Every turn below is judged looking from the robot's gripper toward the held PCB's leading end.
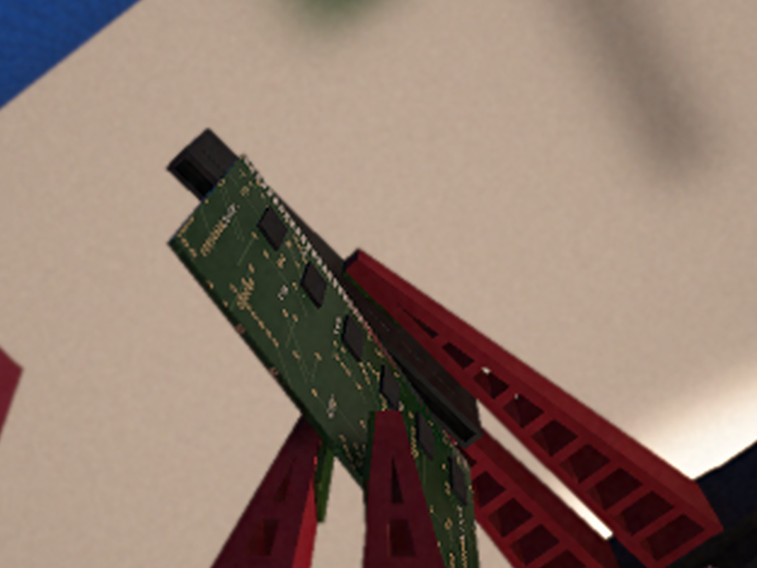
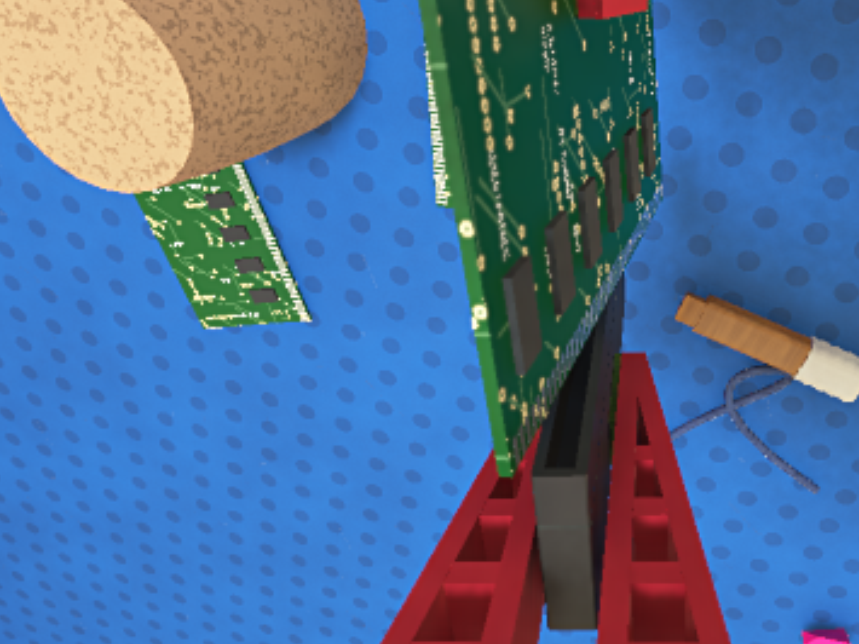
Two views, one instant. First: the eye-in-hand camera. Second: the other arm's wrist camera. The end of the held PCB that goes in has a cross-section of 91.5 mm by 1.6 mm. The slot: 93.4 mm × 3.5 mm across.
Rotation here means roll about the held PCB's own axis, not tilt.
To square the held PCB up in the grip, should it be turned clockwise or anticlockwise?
clockwise
